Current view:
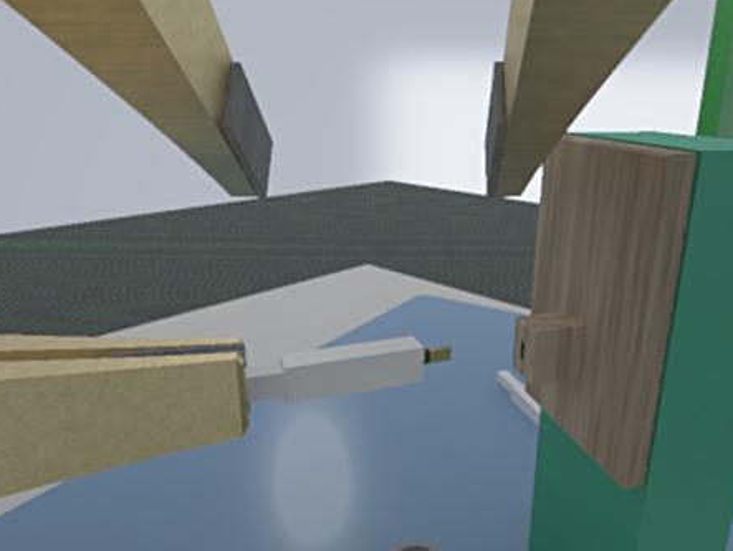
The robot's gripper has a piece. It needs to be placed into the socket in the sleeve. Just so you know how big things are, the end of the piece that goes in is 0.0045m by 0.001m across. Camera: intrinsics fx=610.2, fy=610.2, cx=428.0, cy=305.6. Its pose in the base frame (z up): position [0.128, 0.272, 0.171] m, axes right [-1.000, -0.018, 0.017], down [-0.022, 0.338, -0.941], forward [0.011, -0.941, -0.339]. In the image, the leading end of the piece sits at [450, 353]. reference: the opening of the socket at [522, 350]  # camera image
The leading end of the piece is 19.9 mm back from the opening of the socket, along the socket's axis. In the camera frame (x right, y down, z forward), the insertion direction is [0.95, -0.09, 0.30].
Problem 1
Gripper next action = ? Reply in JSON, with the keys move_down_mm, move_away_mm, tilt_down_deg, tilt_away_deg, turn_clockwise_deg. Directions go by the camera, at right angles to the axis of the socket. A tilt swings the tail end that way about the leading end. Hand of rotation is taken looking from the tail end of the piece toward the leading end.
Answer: {"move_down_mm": 1.6, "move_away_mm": -2.9, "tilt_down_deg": -2, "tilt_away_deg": 4, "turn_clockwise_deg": -2}

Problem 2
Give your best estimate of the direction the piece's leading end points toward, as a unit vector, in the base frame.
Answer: [-0.91, -0.40, 0.00]

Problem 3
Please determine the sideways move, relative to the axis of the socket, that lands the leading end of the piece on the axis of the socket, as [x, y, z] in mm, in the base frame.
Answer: [-1.1, 3.1, -0.2]

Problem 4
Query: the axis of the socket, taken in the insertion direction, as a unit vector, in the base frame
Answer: [-0.94, -0.33, 0.00]
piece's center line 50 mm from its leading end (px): [261, 383]
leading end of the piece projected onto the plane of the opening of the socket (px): [517, 345]
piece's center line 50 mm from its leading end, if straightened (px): [259, 376]
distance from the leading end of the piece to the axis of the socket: 3.3 mm
